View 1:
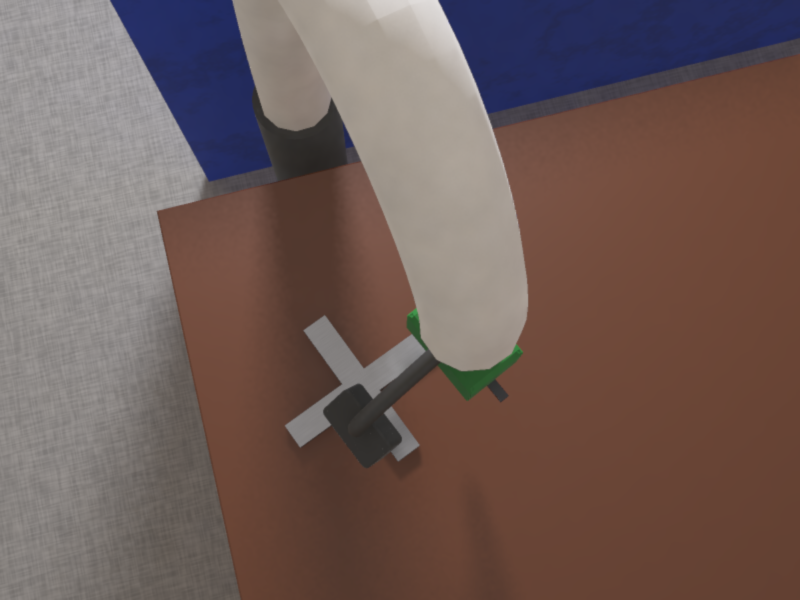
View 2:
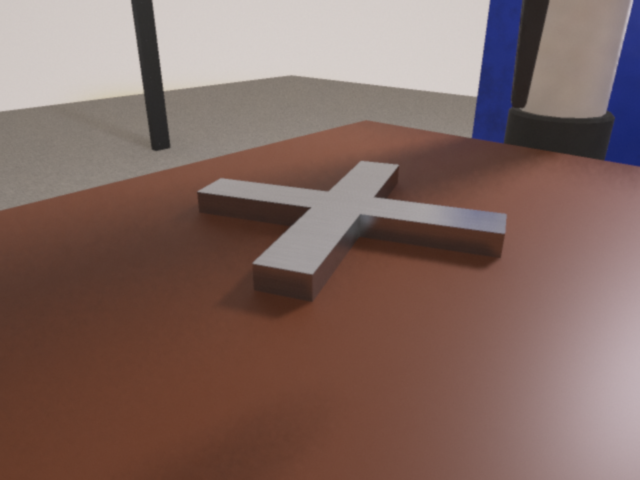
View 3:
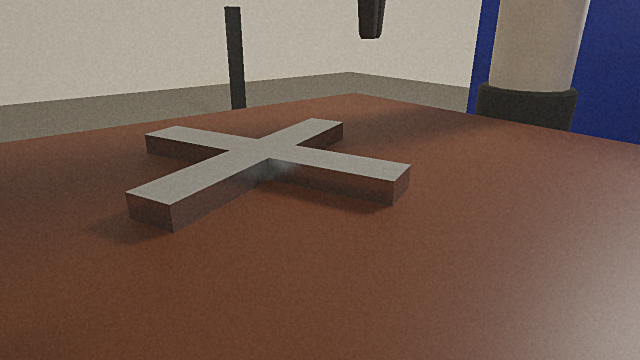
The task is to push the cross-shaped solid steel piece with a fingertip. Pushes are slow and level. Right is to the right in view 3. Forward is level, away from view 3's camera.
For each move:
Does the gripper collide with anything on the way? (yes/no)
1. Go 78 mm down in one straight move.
yes
